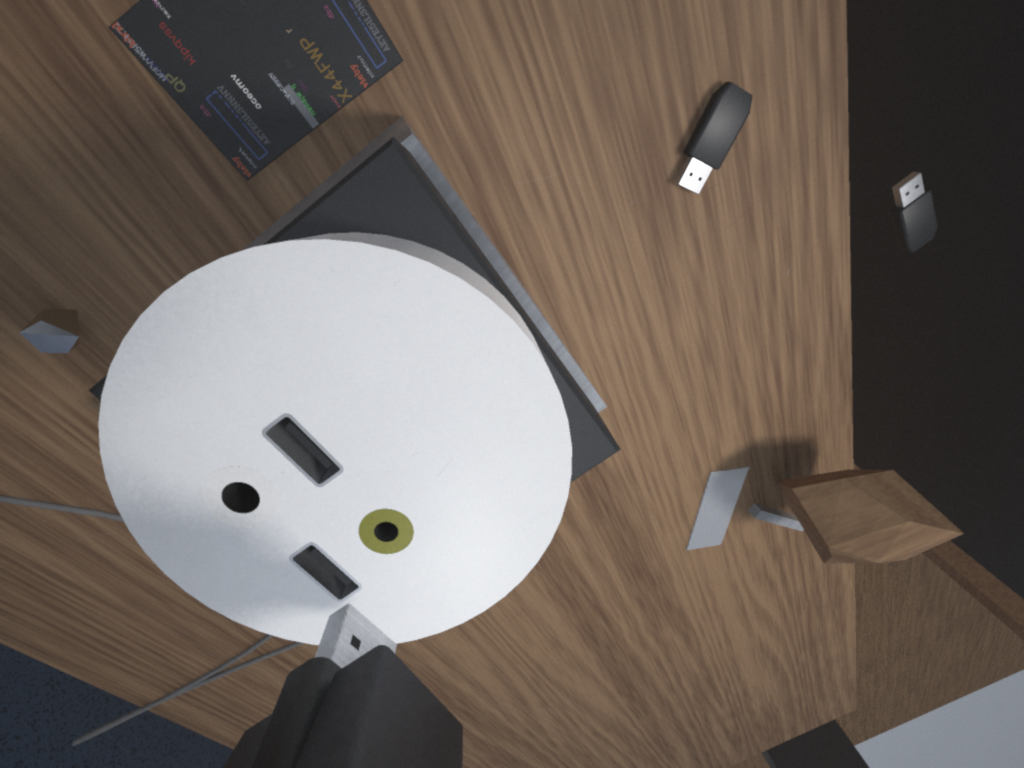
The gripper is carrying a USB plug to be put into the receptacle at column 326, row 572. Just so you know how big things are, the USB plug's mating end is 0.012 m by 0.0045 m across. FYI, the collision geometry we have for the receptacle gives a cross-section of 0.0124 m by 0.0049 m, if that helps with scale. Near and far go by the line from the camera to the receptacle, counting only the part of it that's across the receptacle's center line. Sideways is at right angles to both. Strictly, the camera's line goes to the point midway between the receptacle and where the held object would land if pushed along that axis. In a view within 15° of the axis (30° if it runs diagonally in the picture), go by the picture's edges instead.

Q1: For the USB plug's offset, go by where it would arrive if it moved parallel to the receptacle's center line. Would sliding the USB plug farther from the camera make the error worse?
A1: Yes

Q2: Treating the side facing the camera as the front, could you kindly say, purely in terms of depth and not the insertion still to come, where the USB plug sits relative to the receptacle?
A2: Behind it

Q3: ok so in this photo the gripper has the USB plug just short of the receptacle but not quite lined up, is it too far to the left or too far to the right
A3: too far to the right

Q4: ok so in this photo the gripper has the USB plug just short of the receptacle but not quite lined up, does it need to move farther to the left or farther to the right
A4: farther to the left

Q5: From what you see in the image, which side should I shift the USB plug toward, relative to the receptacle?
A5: The left
